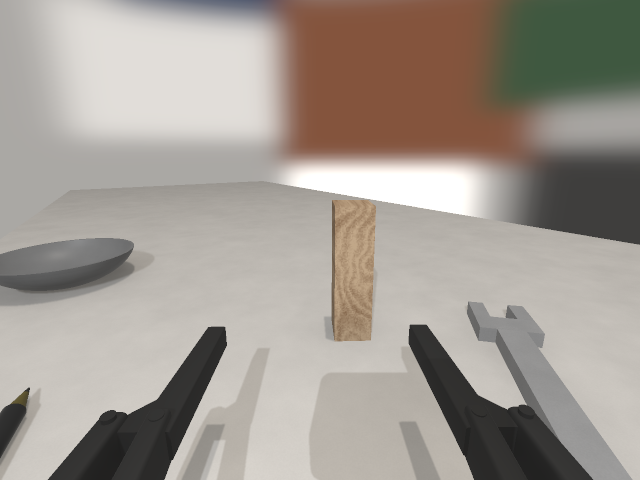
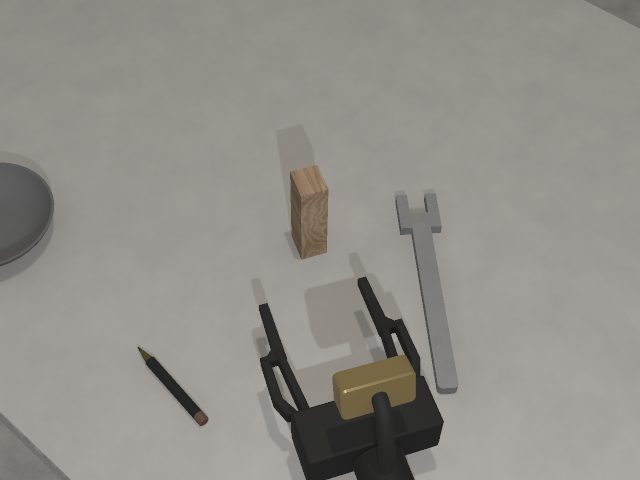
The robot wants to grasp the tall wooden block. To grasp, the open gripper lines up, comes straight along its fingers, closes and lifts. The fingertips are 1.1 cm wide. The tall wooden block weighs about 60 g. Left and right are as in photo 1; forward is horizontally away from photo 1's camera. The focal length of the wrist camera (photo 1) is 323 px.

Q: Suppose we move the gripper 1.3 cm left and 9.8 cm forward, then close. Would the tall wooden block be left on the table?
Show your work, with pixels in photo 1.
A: Open fingertips: (245, 269) and (360, 268)
Their height above the table: 5.3 cm
Way in: a finger hits the tall wooden block at (363, 270).
Answer: Yes

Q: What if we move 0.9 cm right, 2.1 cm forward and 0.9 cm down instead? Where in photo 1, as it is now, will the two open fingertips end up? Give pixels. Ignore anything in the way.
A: (254, 330) and (414, 328)

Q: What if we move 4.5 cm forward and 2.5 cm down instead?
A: (248, 333) and (388, 331)

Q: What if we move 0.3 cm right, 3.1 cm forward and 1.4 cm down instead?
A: (247, 329) and (399, 328)

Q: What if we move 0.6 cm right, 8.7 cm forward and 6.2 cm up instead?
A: (261, 191) and (389, 190)
